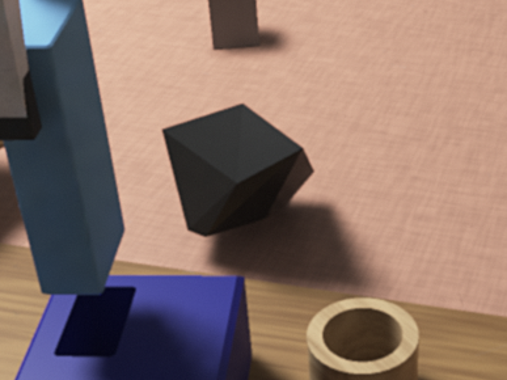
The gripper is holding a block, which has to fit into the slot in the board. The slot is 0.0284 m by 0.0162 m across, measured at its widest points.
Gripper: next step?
It's lined up and straight, so push it straight in.
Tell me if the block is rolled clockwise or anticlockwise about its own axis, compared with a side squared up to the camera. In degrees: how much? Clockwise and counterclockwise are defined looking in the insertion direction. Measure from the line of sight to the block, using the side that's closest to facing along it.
21.2 degrees clockwise
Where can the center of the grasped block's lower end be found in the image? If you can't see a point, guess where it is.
[85, 260]
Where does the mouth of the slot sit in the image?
[96, 319]
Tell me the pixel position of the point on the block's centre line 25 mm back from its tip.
[67, 179]
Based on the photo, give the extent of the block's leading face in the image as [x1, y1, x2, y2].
[42, 229, 124, 294]
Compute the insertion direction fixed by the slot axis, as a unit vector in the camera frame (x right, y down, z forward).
[0.03, 0.83, 0.56]
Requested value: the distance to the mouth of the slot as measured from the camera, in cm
27.5 cm
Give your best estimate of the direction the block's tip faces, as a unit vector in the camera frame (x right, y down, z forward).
[0.03, 0.83, 0.56]
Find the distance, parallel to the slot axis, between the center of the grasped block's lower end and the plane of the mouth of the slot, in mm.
20 mm
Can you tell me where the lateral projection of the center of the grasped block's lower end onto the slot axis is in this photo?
[84, 261]
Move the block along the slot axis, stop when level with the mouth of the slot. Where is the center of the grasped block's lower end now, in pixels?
[97, 319]
